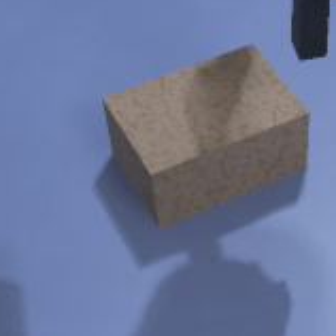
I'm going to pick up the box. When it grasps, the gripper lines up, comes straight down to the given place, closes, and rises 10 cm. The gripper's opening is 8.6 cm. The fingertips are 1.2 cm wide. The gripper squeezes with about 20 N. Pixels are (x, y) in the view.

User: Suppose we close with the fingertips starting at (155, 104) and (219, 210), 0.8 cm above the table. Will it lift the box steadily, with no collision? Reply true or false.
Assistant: true
